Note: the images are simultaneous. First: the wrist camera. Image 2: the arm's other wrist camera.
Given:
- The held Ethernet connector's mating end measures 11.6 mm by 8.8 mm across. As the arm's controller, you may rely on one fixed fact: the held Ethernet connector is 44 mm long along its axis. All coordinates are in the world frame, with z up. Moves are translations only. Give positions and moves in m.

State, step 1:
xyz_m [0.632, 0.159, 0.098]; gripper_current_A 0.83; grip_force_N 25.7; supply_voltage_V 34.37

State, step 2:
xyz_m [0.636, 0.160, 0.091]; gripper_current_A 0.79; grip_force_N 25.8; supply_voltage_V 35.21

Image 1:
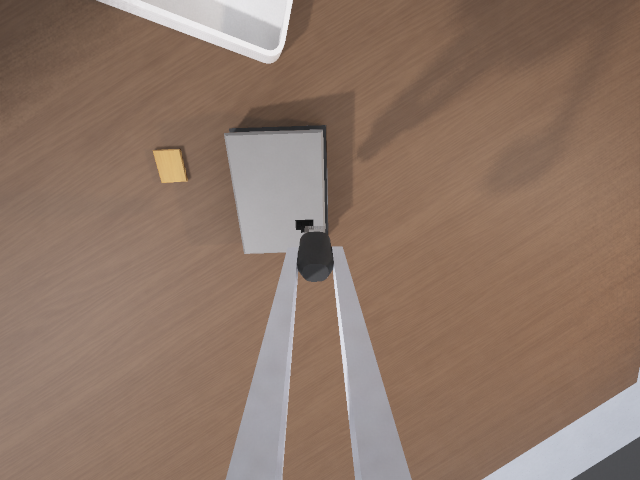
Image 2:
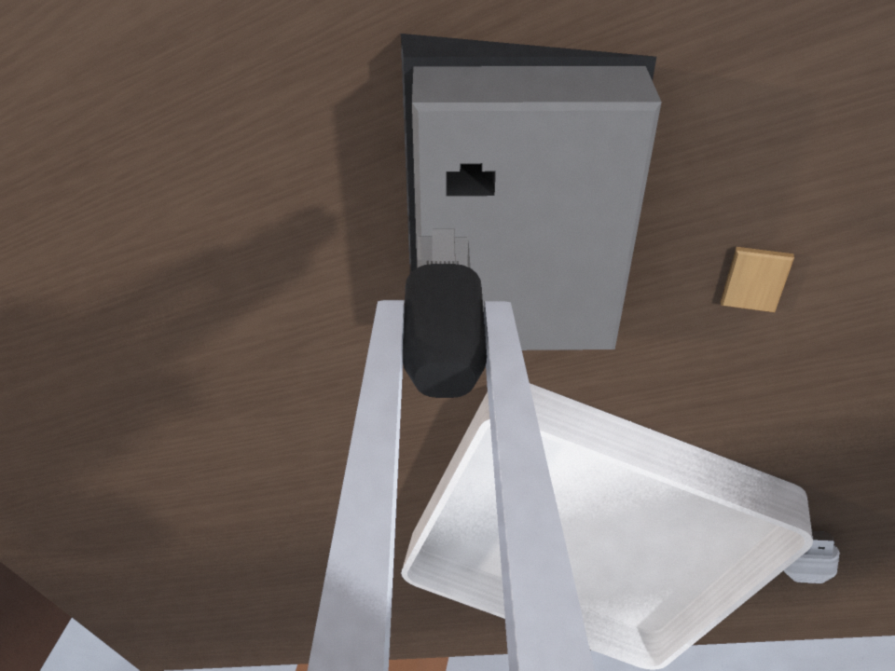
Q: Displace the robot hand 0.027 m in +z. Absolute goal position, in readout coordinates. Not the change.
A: [0.636, 0.160, 0.118]
